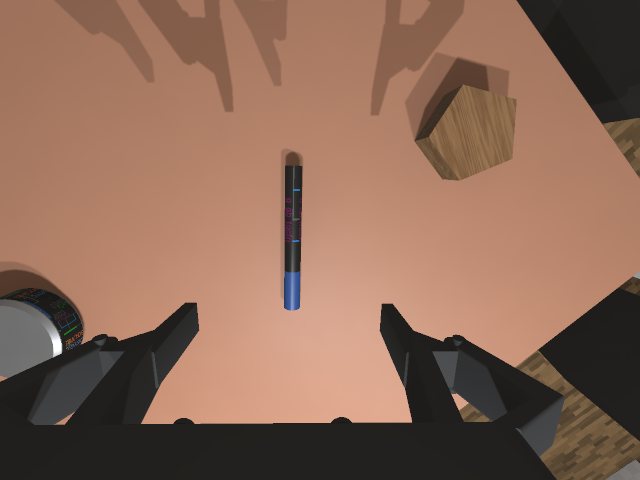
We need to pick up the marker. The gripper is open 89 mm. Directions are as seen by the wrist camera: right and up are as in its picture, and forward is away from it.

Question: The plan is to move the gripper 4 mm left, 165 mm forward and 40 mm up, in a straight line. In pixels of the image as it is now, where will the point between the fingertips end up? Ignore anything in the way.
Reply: [302, 237]

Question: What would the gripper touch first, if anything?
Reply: The table

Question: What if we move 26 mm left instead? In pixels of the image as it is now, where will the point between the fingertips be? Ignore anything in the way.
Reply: [237, 317]

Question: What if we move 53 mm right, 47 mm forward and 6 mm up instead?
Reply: [378, 288]

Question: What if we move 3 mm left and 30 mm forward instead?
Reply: [289, 303]

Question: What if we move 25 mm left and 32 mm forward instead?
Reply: [254, 302]
